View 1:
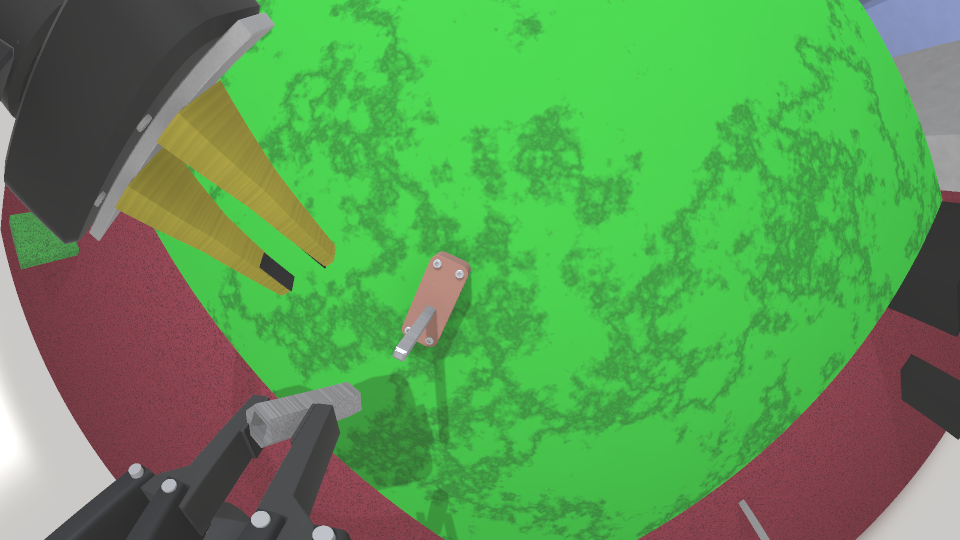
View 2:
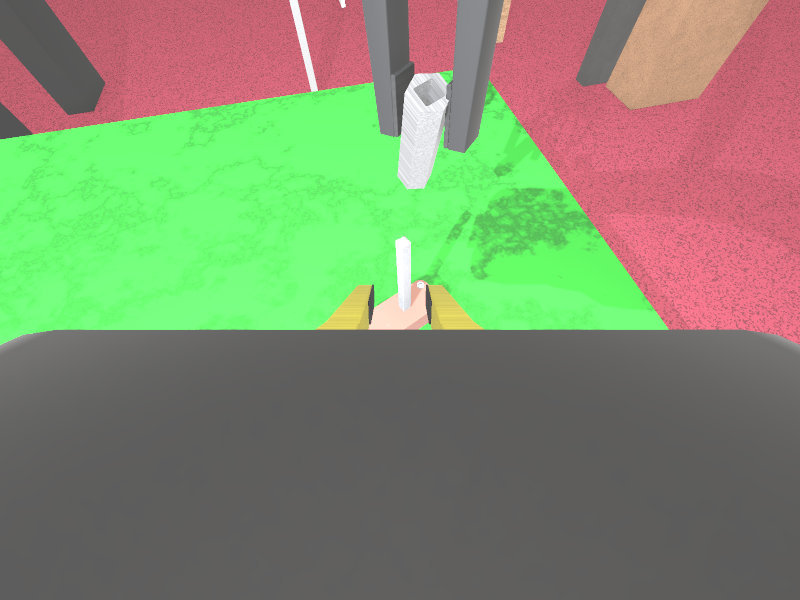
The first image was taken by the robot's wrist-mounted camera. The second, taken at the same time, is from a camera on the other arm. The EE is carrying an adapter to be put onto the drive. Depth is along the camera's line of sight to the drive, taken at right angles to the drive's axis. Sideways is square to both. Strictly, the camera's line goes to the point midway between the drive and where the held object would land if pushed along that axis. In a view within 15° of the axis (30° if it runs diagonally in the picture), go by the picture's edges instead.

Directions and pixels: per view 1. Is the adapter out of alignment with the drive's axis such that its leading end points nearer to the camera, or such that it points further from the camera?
further

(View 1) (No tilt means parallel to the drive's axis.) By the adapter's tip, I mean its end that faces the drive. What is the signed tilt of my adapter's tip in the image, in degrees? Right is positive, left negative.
21°

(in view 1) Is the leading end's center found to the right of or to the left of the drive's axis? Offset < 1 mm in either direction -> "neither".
left

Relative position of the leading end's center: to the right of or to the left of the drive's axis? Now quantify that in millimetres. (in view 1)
left, 6.2 mm

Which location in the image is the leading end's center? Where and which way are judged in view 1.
[349, 399]

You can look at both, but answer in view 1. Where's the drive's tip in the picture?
[399, 355]

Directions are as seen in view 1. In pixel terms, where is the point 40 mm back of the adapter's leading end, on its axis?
[269, 423]

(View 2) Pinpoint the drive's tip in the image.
[403, 240]

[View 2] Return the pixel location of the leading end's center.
[414, 175]

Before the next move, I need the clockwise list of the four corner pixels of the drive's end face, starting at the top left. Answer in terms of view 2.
[396, 239], [404, 235], [409, 241], [402, 245]

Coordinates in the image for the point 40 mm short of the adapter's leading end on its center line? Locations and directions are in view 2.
[427, 103]

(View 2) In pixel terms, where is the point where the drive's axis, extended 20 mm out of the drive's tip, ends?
[402, 213]

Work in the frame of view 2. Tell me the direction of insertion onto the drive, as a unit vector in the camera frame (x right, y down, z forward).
[0.02, 0.51, 0.86]

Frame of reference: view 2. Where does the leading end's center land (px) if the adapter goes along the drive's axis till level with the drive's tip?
[413, 246]

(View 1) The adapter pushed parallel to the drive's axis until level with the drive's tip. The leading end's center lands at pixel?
[385, 352]
